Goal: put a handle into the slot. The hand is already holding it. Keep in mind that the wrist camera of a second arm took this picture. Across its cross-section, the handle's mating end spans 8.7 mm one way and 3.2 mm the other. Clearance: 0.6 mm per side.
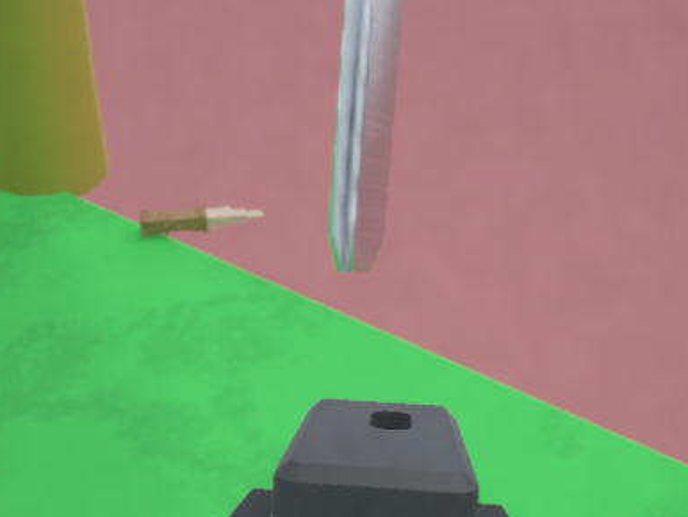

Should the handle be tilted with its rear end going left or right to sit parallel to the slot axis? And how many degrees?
1 degree left
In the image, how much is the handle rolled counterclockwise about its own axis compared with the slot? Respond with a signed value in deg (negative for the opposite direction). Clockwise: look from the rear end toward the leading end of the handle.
-27
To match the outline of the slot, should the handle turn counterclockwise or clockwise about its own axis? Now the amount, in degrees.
27 degrees counterclockwise
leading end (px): [354, 271]
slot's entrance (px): [391, 420]
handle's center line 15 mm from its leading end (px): [365, 127]
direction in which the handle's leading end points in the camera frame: [-0.08, 0.99, 0.09]
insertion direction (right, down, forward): [-0.05, 1.00, 0.06]
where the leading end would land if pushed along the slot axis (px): [346, 416]
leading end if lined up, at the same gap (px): [399, 274]
